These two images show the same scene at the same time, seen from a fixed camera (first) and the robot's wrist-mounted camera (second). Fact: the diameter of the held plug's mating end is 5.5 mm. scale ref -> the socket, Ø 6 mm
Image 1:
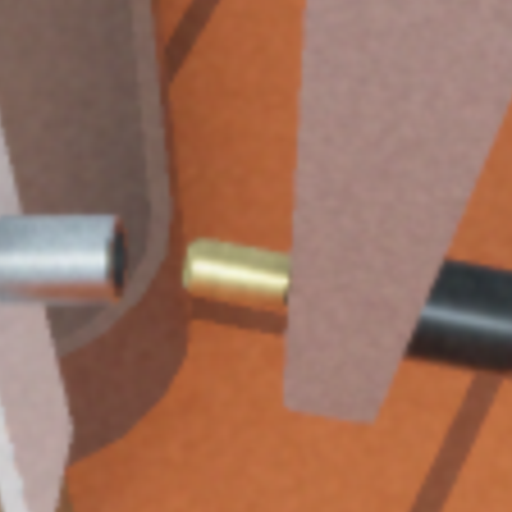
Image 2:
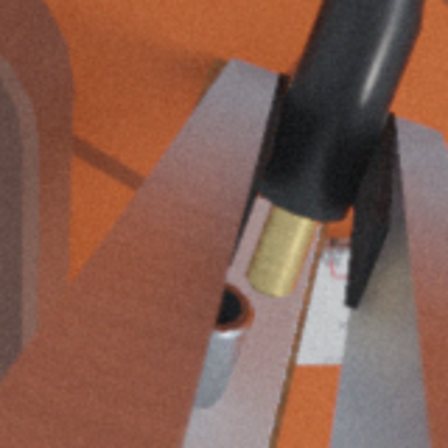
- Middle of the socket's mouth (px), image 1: (118, 259)
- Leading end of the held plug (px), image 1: (185, 262)
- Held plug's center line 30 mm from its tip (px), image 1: (482, 317)
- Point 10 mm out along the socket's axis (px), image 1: (216, 258)
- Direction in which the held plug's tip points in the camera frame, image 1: [-0.98, -0.19, -0.10]
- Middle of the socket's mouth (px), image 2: (215, 304)
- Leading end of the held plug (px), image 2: (267, 287)
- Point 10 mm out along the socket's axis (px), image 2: (241, 238)
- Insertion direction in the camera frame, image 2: [-0.33, 0.80, 0.49]
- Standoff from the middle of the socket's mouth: 8 mm
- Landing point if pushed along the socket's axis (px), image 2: (246, 339)
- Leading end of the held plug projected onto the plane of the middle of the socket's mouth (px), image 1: (106, 263)
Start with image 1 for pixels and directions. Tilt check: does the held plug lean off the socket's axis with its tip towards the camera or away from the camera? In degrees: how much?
Towards, 11°
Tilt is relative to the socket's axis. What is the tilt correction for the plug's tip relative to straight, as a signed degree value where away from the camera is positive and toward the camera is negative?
+11°
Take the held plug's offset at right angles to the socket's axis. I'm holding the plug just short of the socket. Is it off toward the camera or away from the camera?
It's off toward the camera.
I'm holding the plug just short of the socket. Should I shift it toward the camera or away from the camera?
I should shift it away from the camera.
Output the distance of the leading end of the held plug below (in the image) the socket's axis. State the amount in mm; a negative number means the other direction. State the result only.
0
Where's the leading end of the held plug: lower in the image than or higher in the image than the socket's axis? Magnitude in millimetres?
0 mm
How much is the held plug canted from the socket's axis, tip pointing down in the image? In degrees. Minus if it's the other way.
-11
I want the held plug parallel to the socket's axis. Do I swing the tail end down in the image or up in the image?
Up
